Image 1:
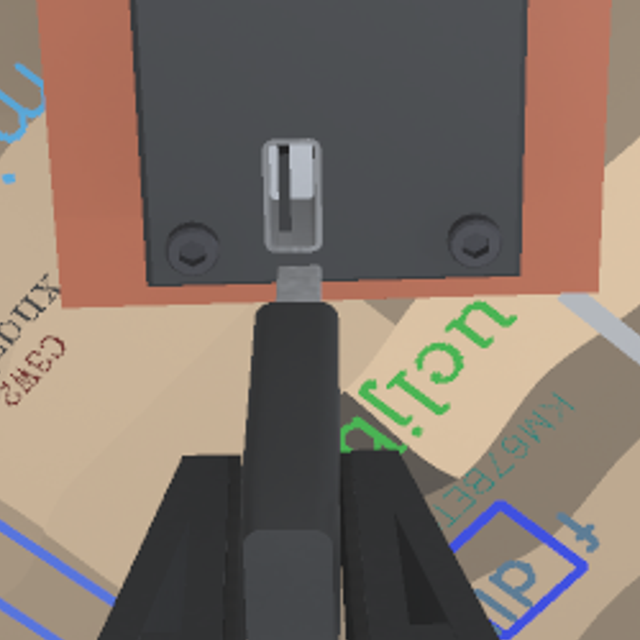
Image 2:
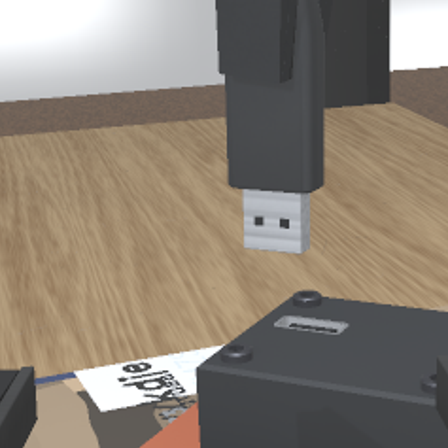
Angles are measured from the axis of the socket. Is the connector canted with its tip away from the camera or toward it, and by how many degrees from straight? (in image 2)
Tip toward the camera, 2°

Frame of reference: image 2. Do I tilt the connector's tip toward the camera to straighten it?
No.

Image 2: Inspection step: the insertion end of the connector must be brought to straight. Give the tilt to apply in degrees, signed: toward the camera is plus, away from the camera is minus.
-2°

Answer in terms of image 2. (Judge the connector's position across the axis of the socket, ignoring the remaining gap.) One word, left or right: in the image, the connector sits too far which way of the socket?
left

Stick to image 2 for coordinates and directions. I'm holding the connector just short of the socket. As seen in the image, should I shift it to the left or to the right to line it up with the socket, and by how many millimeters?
To the right, 6.1 mm

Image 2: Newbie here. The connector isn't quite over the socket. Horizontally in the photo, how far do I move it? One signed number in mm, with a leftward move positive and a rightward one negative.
-6.1 mm

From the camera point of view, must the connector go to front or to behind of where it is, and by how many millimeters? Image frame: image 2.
To front, 2.4 mm
